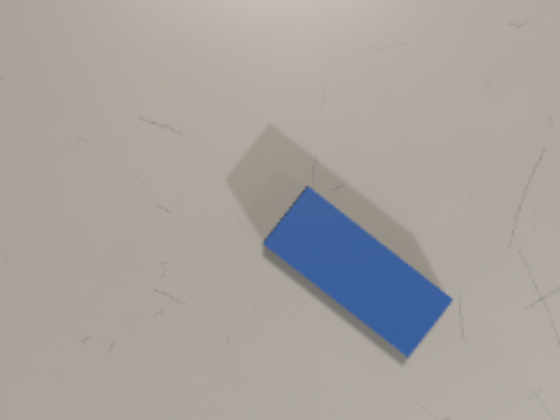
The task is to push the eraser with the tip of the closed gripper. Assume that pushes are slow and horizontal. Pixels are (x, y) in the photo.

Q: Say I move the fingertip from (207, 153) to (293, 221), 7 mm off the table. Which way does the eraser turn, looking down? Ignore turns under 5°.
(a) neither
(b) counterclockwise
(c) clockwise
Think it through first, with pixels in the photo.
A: In the photo, it goes mostly right.
The center of mass is at (356, 270).
The push's line passes through the center of mass.
Pushing right, through the center of mass, slides it with almost no turn.
Answer: a
